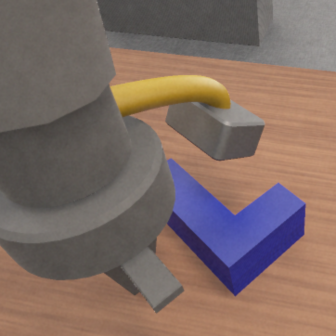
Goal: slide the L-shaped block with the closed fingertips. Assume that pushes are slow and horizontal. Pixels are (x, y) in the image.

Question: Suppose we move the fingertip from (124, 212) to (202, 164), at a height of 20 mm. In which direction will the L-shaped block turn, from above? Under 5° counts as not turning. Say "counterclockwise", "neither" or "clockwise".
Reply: clockwise
